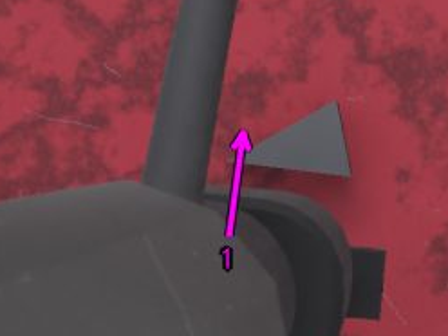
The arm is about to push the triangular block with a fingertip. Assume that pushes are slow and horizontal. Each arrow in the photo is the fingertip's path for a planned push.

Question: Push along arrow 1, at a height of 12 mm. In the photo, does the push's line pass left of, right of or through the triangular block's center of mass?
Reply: Left of it

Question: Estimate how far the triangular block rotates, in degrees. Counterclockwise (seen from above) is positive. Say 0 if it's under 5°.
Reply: -35
